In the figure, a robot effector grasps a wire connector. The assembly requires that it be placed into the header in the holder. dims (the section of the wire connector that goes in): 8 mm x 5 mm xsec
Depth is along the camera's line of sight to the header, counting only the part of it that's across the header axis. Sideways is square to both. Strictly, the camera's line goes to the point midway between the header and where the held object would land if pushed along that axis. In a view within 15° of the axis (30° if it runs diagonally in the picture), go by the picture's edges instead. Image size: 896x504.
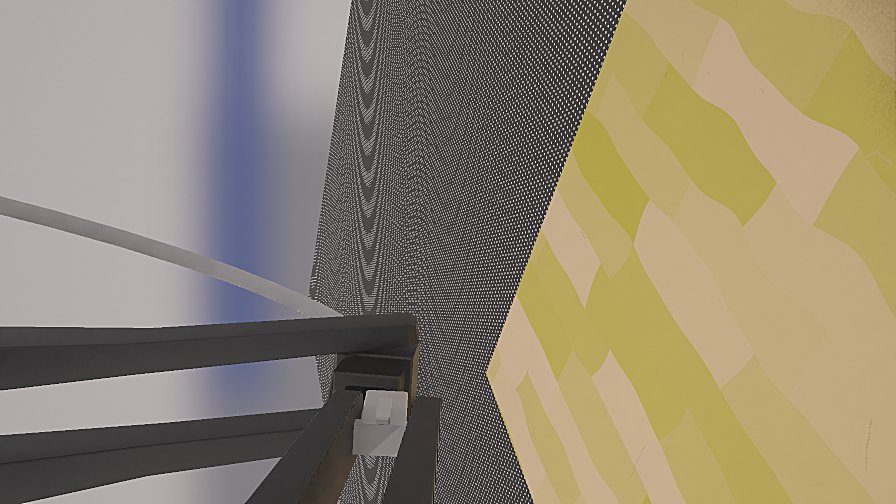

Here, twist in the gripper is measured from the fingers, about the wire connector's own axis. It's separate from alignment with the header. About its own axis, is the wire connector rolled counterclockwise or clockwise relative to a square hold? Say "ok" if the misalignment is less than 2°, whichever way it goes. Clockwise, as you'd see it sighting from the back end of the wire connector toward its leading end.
ok
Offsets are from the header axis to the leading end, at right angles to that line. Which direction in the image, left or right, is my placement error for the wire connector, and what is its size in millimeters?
Right, 4.1 mm
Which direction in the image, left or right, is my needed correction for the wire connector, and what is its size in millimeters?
Left, 4.1 mm
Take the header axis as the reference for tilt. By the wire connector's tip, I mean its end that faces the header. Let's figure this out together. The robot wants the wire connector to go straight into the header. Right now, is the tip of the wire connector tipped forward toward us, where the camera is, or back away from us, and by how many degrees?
Back away from us, 3 degrees.
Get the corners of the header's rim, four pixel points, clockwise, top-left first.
(344,385), (387,388), (385,414), (343,411)
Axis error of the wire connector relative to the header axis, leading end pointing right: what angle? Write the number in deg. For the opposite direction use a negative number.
-4
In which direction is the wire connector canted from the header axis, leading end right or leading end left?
left
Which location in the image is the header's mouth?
(365,399)
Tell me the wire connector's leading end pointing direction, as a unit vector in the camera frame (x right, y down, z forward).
[-0.04, -0.13, 0.99]
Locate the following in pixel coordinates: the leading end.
(386,402)
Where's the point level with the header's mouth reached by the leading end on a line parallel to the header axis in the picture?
(387,401)
